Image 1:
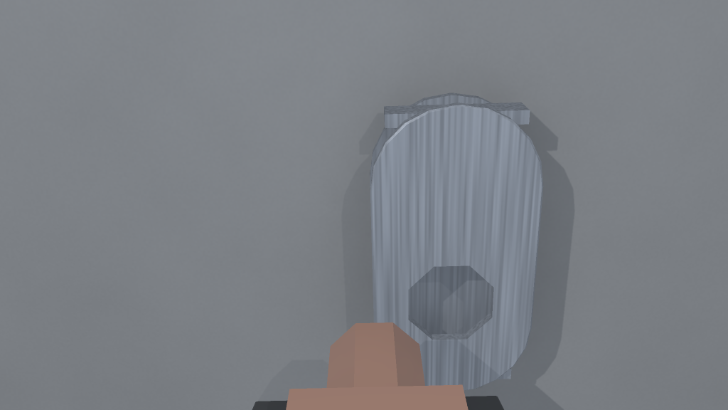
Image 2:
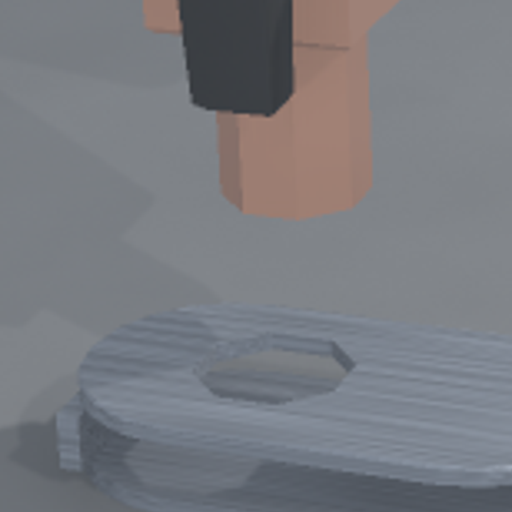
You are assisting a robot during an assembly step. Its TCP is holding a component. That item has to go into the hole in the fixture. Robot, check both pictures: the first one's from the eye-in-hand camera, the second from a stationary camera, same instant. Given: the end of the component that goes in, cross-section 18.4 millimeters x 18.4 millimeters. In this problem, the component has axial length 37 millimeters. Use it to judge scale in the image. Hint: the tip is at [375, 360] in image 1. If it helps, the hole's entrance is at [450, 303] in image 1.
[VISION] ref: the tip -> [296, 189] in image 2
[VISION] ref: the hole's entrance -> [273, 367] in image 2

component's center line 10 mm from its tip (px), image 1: [376, 392]
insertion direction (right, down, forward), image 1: [0.00, -0.37, 0.93]
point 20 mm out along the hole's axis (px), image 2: [266, 222]
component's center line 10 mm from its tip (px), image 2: [293, 118]
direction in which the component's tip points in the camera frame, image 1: [0.00, -0.37, 0.93]
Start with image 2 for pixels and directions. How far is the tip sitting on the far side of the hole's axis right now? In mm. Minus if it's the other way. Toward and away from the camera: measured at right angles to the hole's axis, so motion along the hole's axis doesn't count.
18
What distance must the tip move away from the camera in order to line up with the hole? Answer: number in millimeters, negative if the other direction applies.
-18
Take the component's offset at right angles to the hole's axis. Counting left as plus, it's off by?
-4 mm
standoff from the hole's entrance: 17 mm
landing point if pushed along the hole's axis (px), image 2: [302, 307]
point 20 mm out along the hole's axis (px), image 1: [463, 355]
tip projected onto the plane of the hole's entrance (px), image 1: [374, 317]
